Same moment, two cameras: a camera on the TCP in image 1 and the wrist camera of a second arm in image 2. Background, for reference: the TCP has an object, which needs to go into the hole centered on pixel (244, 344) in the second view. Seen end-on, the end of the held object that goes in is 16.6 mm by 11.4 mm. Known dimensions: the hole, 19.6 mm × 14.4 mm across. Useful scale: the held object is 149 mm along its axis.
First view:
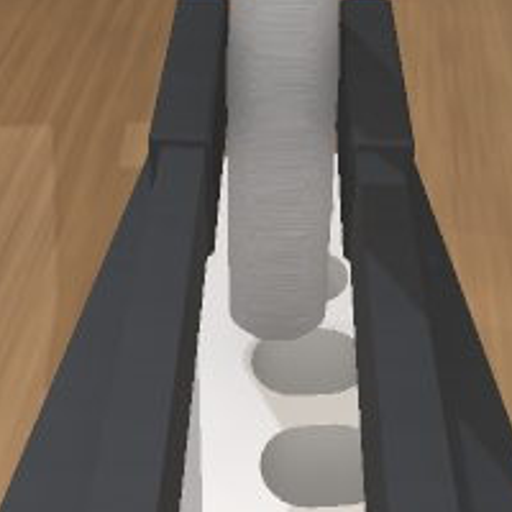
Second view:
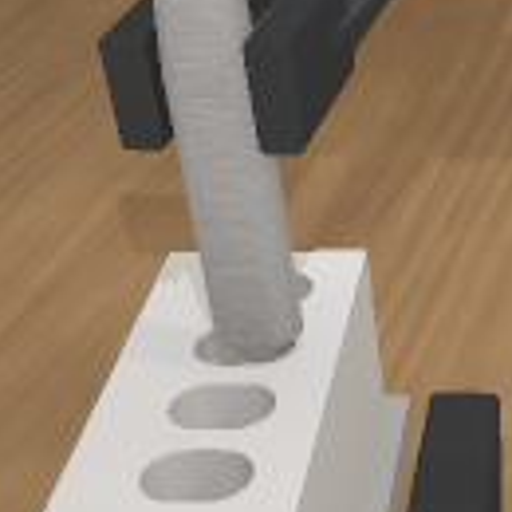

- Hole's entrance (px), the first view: (308, 360)
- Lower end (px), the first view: (276, 325)
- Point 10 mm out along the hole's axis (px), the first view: (310, 319)
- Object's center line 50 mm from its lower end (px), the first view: (282, 85)
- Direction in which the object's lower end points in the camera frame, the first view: [-0.01, 0.85, 0.52]
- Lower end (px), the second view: (262, 347)
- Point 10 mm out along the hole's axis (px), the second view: (236, 299)
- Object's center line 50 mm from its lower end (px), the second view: (216, 94)
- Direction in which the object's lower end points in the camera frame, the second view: [0.04, 0.78, 0.62]
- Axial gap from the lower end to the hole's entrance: 0.003 m
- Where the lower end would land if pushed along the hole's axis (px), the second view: (265, 360)
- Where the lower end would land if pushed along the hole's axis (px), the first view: (276, 337)
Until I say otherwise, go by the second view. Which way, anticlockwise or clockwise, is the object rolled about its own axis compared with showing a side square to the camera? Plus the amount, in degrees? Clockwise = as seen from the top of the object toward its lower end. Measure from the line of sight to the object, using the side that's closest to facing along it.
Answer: Clockwise, 22.4 degrees
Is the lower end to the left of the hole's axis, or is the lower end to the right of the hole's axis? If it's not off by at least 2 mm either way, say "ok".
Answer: Right
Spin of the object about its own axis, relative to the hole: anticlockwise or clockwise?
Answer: Clockwise
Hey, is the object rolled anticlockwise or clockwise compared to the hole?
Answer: Clockwise
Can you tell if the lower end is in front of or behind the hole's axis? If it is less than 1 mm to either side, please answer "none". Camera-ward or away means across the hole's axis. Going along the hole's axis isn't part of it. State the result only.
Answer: In front
